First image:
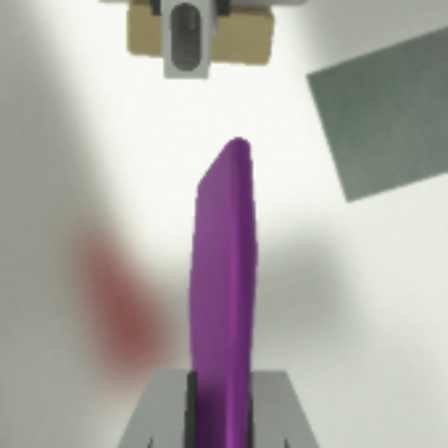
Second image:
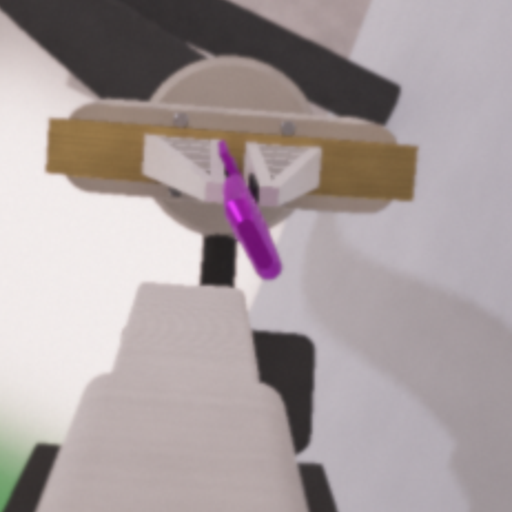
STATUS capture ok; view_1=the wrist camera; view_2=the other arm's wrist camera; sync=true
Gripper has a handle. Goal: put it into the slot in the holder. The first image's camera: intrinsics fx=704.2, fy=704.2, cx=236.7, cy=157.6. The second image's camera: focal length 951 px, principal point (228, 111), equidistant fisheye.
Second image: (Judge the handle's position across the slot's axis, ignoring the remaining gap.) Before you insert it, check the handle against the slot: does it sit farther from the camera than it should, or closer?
Closer
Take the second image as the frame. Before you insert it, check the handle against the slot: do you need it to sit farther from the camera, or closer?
Farther
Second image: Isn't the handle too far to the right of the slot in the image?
Yes
